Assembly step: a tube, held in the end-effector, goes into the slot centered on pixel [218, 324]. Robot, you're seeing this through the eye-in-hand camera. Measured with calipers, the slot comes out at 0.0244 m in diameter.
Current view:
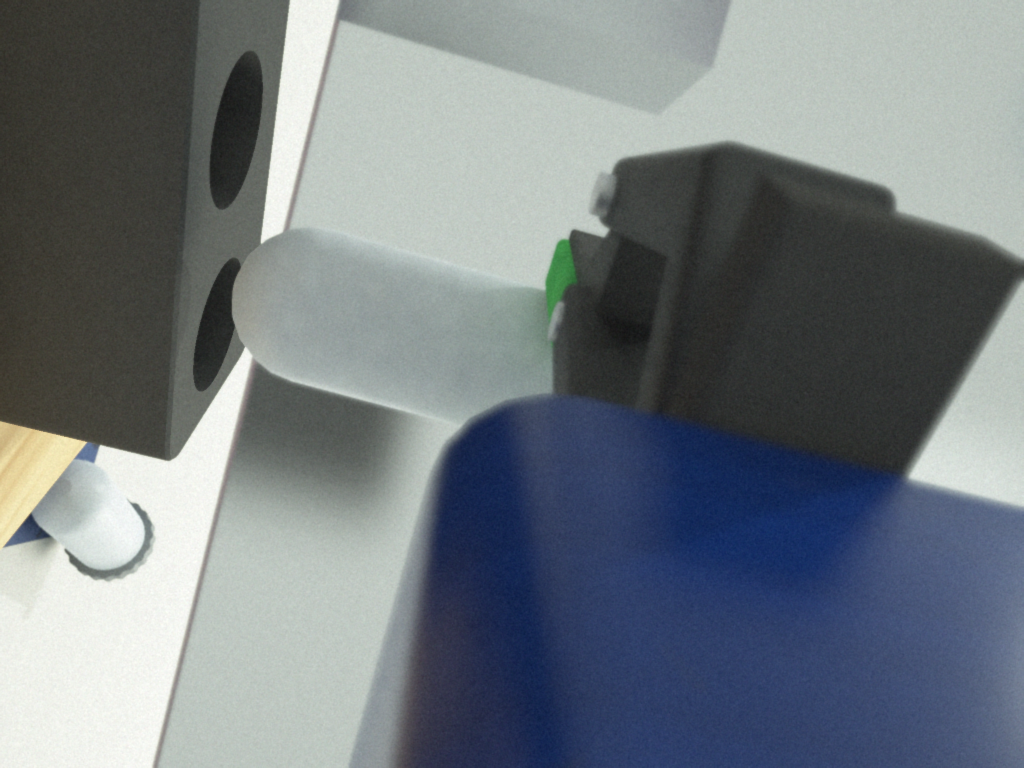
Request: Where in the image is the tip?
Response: (238, 285)

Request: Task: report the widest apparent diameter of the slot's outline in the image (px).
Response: 138 px

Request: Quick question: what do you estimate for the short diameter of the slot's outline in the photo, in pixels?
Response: 35 px

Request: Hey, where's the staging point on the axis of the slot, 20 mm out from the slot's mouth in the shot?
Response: (330, 353)

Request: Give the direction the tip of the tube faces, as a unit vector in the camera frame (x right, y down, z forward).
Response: [-0.96, -0.26, -0.08]

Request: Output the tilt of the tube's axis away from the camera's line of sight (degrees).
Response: 75.6°

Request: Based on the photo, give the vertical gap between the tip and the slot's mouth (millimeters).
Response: 7.0 mm

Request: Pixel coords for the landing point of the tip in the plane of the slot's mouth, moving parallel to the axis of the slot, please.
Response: (191, 272)

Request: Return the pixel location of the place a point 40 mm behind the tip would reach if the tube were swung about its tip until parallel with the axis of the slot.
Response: (496, 353)

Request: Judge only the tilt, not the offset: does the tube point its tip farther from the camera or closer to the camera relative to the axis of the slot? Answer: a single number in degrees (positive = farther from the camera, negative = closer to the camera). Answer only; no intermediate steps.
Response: 1.3

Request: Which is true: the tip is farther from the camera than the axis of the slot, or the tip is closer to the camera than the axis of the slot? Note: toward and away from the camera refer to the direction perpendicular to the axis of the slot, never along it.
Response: closer

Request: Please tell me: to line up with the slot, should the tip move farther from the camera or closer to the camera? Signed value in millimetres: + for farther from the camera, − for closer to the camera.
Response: 23.6

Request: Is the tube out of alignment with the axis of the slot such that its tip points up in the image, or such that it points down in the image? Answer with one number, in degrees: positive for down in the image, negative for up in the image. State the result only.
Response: -0.7
